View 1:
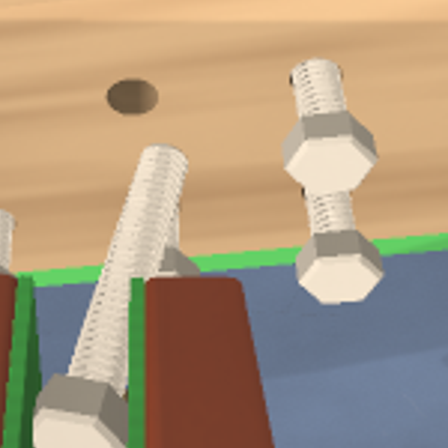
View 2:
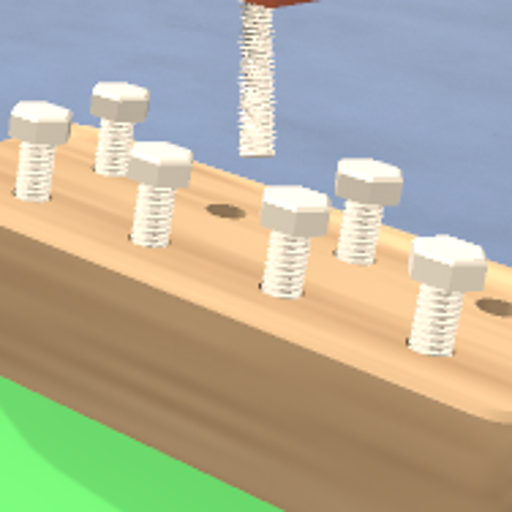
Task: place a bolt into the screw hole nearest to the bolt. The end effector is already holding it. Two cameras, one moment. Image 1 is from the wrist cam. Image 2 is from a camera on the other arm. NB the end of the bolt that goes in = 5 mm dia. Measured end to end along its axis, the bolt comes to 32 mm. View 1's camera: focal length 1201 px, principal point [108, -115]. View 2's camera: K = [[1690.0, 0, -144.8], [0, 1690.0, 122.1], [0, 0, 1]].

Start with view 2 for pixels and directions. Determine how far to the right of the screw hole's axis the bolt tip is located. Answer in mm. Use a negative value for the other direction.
3

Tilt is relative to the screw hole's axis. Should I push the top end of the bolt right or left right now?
Right

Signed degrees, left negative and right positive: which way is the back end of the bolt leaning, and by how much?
-9.0°

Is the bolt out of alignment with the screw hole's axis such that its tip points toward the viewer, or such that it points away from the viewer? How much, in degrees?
Toward, 11.7 degrees

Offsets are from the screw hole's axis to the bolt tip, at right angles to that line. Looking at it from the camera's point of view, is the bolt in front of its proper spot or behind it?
front
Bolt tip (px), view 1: [165, 159]
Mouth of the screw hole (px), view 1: [132, 97]
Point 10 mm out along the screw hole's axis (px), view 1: [132, 171]
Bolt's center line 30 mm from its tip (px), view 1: [81, 426]
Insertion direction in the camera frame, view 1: [0.01, -0.59, 0.81]
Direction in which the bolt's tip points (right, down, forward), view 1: [0.26, -0.52, 0.81]
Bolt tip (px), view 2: [256, 156]
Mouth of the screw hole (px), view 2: [226, 211]
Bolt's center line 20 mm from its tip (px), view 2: [256, 6]
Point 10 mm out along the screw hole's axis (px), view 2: [237, 142]
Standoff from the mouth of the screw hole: 9 mm
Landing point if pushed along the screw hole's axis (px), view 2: [246, 218]
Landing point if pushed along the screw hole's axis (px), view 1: [163, 94]
